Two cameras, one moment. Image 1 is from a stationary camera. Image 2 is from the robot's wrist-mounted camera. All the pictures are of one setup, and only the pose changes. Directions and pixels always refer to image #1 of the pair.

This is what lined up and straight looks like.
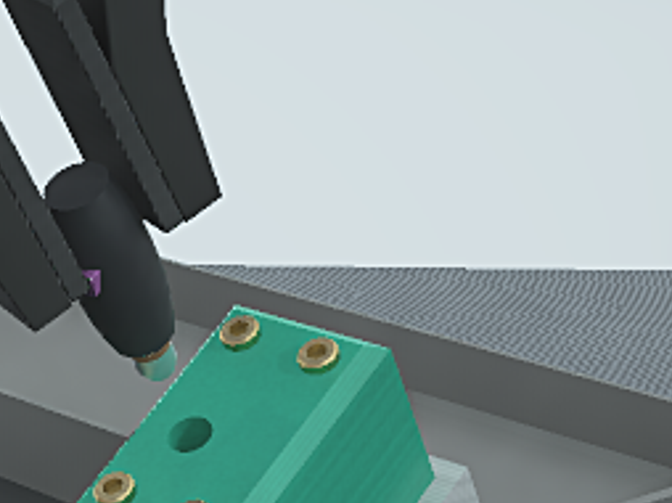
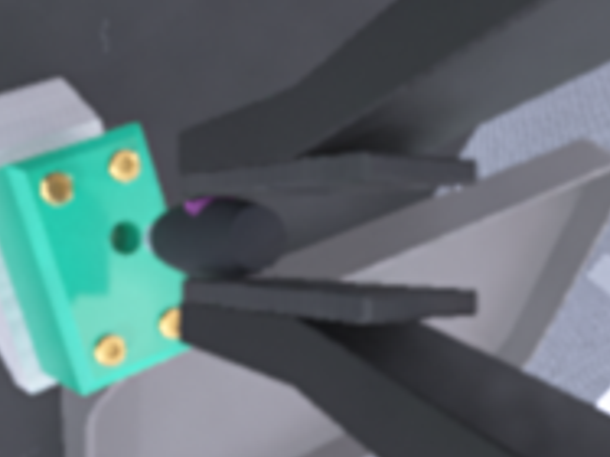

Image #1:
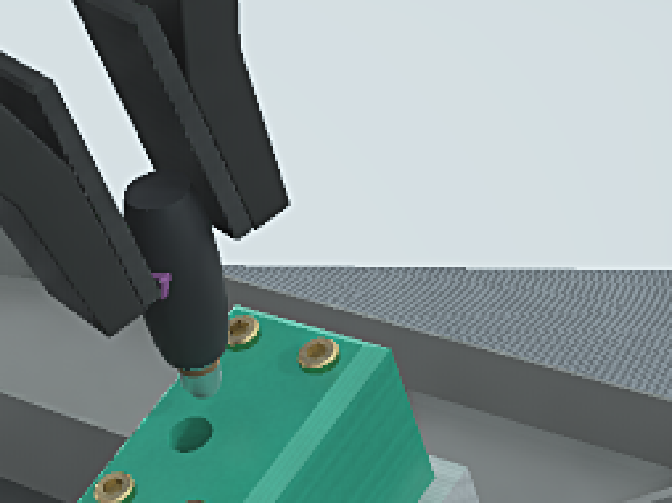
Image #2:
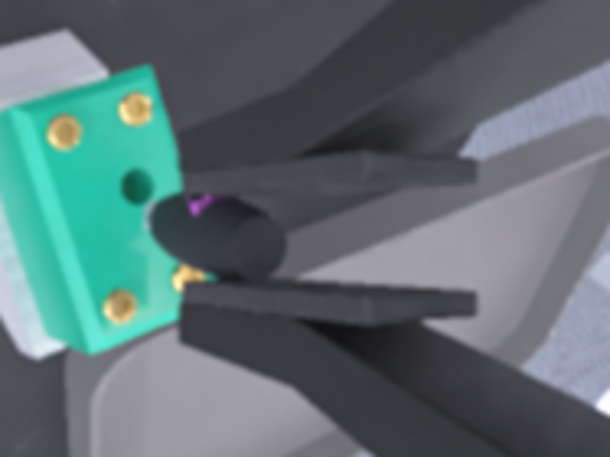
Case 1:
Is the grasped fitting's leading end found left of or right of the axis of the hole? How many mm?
3.5 mm right
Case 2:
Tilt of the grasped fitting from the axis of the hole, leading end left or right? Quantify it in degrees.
8 degrees left

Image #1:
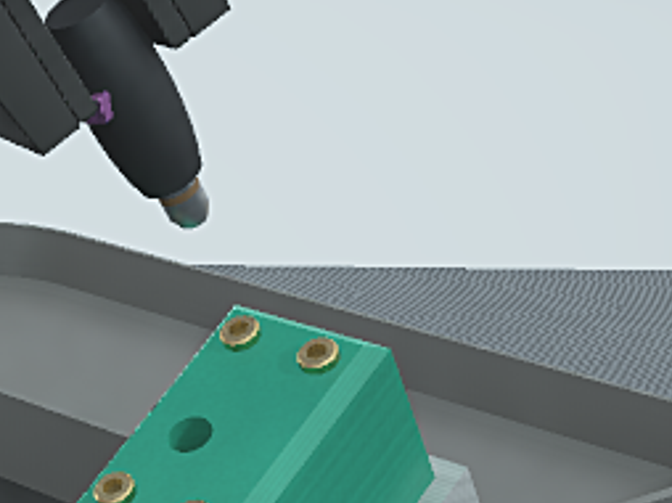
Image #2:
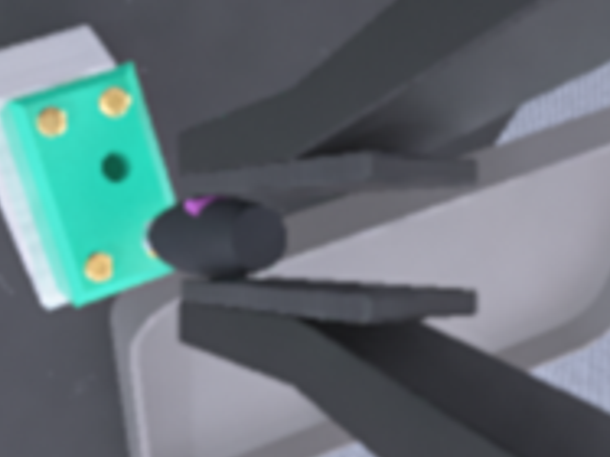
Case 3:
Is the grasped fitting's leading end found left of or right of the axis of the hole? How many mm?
9.7 mm right
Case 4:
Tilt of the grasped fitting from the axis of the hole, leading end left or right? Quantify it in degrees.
5 degrees right

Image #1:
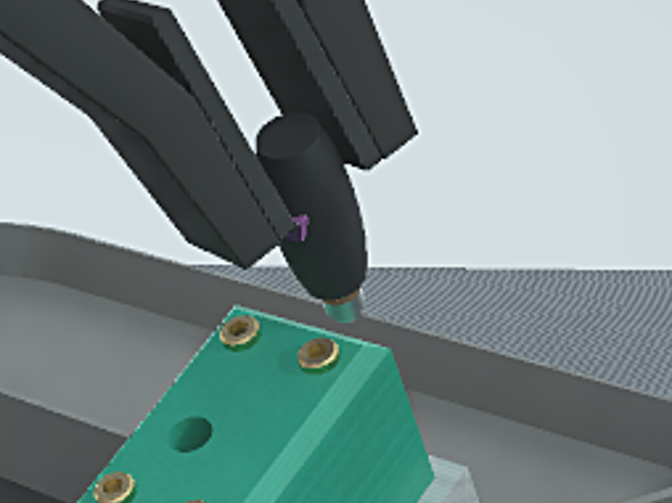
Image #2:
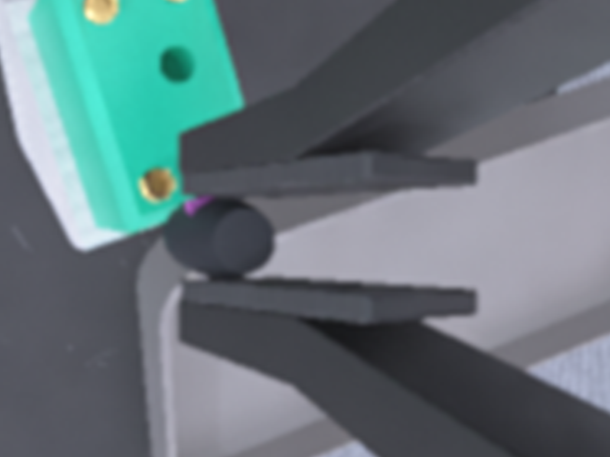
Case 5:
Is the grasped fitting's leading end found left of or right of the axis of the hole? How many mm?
21.5 mm right
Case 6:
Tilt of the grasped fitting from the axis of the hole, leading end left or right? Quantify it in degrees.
1 degree left
